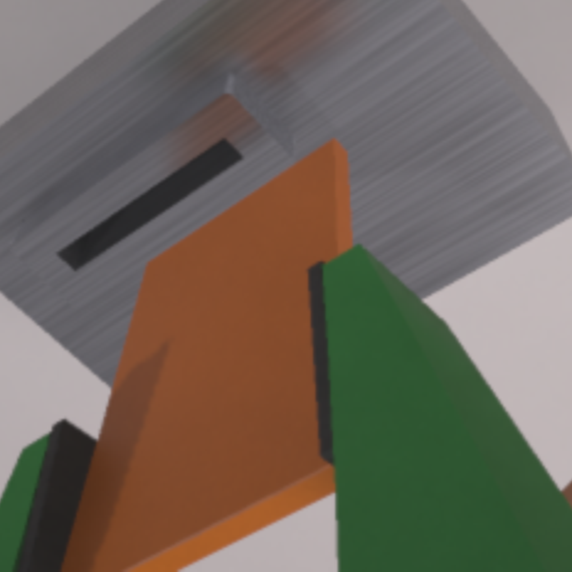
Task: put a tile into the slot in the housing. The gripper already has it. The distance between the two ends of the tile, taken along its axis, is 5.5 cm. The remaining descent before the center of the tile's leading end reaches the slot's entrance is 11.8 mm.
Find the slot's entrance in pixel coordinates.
(146,207)
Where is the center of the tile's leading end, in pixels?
(243,209)
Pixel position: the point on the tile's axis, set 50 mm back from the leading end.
(203,499)
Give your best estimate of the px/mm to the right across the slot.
5.4
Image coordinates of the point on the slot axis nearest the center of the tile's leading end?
(132,251)
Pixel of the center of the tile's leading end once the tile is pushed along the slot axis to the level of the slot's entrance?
(248,167)
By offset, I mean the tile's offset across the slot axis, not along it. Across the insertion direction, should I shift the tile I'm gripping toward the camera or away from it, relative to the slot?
I should shift it away from the camera.
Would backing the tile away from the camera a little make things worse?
No
